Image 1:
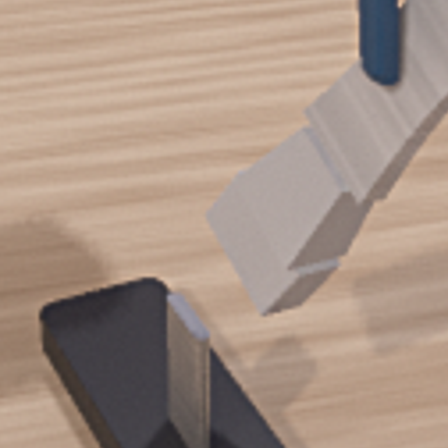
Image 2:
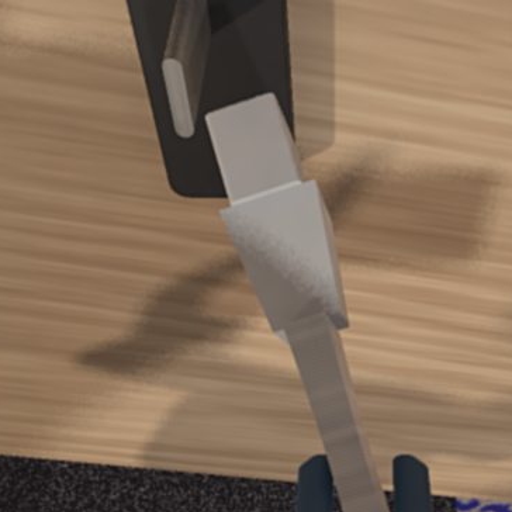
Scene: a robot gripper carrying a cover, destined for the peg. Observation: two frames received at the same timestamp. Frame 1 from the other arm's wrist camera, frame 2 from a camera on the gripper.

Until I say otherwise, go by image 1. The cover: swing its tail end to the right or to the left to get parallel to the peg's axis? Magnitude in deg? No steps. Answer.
Left, 26°

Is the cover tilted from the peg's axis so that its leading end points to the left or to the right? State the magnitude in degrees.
Left, 26°

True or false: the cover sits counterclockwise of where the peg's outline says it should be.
True.

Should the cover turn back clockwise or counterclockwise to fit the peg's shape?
clockwise

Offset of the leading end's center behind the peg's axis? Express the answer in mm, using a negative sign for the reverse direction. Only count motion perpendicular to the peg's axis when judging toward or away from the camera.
5.0

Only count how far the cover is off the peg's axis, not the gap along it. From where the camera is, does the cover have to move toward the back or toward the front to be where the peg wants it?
front

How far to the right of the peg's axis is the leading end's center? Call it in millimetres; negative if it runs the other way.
10.8

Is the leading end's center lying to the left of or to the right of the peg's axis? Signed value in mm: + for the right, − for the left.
10.8

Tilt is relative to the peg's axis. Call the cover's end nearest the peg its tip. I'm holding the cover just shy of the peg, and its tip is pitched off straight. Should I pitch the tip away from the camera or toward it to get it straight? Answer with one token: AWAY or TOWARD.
TOWARD

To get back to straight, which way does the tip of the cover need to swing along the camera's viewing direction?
Toward the camera

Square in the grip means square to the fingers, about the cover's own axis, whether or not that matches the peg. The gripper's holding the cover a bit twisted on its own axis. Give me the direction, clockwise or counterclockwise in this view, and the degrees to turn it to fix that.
Clockwise, 6°
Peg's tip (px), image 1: (188, 315)
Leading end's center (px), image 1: (253, 260)
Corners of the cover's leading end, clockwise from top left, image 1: (202, 215), (246, 206), (303, 306), (260, 318)
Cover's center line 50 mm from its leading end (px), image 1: (414, 72)
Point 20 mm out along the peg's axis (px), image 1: (187, 216)
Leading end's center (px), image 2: (254, 133)
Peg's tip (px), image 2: (178, 99)
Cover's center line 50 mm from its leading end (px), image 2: (355, 470)
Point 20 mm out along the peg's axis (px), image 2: (160, 191)
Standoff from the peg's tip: 7.8 mm
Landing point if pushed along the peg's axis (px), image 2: (258, 100)
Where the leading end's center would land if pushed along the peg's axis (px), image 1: (252, 298)
